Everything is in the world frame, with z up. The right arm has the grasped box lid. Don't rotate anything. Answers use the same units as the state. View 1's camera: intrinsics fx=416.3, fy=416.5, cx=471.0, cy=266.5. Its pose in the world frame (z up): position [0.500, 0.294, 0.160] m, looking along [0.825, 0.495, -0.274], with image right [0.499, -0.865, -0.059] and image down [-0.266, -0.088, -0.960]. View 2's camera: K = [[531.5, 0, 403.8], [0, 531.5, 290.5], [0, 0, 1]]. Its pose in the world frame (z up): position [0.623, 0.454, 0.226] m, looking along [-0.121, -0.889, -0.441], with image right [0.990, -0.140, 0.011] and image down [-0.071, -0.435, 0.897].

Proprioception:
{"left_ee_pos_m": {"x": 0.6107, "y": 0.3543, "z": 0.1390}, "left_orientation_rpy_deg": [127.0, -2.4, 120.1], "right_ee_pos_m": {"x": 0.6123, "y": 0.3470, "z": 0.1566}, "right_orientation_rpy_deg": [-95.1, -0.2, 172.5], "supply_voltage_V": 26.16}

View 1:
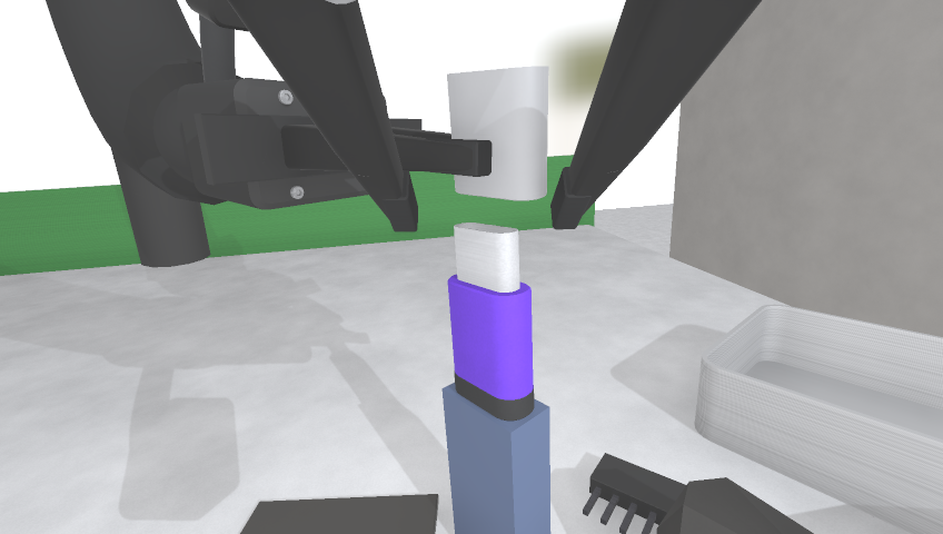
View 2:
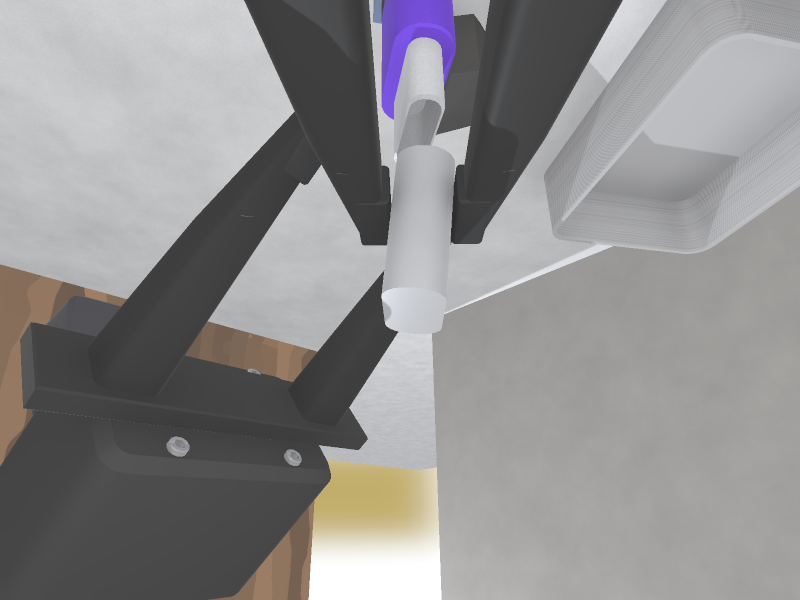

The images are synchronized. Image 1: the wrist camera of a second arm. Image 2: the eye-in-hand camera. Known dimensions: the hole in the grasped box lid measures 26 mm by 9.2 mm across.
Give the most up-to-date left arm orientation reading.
[127.0, -2.4, 120.1]
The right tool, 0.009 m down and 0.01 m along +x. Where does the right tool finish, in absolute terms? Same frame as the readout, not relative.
{"x": 0.6223, "y": 0.3470, "z": 0.1476}
